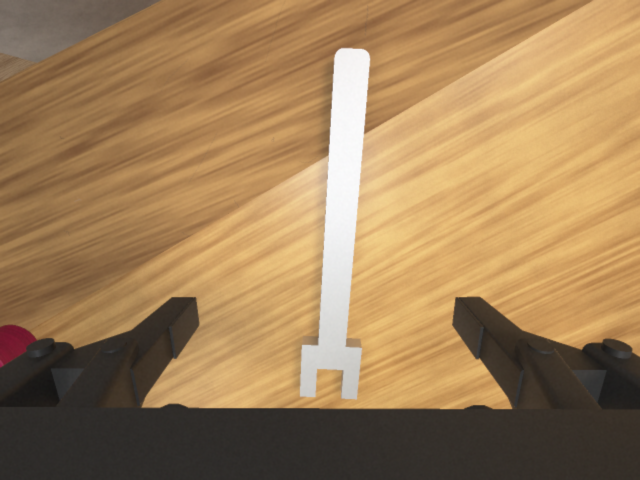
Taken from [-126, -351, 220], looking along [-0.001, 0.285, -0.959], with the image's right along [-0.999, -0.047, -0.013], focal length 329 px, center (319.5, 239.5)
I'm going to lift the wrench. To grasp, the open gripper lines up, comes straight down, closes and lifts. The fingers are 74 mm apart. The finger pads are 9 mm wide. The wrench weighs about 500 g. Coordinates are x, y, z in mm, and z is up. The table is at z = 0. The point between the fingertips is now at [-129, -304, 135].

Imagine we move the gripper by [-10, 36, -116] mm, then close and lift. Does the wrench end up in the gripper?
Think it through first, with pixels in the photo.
Open fingertips: [281, 274] and [393, 273]
Their height above the table: 18 mm
Way in: clear.
Between the pads: nothing. They close 7 mm short of it.
Answer: No.

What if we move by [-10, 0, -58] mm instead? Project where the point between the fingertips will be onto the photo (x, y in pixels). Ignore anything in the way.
[346, 249]

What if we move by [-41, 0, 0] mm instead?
[467, 318]

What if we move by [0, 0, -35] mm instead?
[324, 268]

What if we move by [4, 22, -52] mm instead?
[314, 298]

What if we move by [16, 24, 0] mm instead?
[268, 377]

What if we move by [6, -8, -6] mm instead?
[304, 277]

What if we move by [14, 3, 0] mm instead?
[276, 318]

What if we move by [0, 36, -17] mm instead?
[320, 373]
